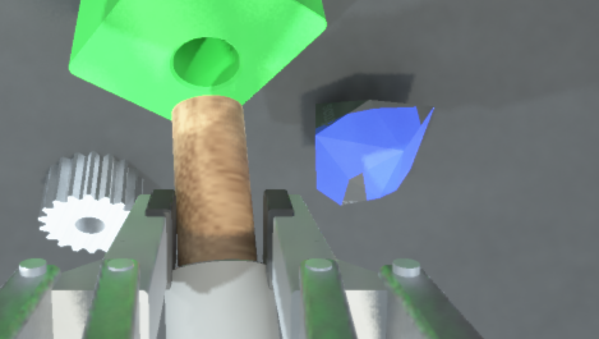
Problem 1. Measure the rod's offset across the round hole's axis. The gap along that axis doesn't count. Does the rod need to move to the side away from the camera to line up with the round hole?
Yes

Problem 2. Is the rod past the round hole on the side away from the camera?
No

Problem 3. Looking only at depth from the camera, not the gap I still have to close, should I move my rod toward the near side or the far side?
Toward the far side.

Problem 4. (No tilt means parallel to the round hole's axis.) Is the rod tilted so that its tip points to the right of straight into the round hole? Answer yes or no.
no

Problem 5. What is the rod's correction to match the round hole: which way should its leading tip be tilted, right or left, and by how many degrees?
Right, 2 degrees

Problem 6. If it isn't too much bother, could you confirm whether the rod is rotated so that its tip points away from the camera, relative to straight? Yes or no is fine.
No

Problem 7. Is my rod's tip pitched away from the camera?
No.

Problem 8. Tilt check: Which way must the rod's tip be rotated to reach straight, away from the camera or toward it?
The tip must be rotated 16° away from the camera.
